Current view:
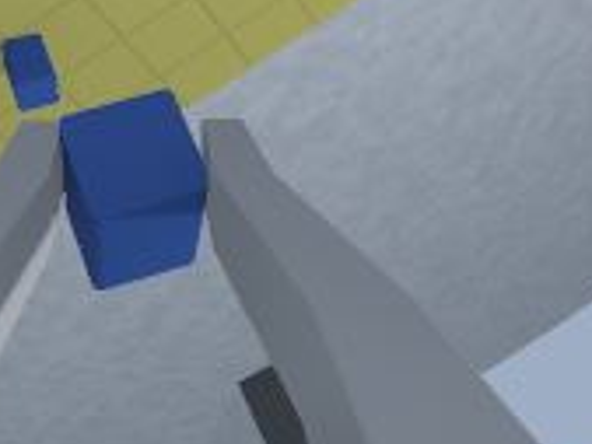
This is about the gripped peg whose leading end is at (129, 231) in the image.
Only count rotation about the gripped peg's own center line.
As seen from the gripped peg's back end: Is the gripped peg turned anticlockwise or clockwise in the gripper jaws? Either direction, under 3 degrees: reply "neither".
anticlockwise
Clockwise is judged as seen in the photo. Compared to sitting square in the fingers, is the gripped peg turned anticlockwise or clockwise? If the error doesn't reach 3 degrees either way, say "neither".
anticlockwise
